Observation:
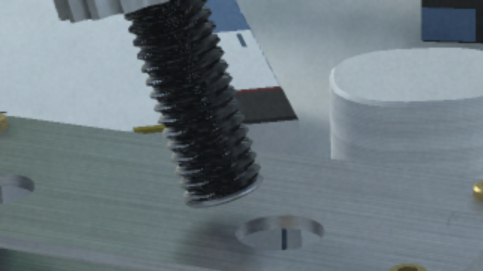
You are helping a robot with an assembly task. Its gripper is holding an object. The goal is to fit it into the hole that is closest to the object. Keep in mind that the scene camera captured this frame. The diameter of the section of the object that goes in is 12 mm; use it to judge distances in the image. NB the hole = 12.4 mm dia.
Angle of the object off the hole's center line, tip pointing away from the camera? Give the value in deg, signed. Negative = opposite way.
-6
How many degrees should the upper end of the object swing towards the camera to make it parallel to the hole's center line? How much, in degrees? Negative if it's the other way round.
+6
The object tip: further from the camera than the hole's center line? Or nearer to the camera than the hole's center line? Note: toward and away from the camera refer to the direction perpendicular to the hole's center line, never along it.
further
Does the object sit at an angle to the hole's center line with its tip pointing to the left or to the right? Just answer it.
right
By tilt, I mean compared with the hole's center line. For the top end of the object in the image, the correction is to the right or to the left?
right
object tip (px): [224, 192]
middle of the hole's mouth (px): [280, 232]
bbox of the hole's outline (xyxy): [235, 215, 324, 250]
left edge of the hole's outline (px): [235, 233]
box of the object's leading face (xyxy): [185, 176, 263, 209]
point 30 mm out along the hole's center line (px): [274, 24]
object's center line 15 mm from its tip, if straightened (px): [220, 91]
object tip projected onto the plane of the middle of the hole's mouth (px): [225, 218]
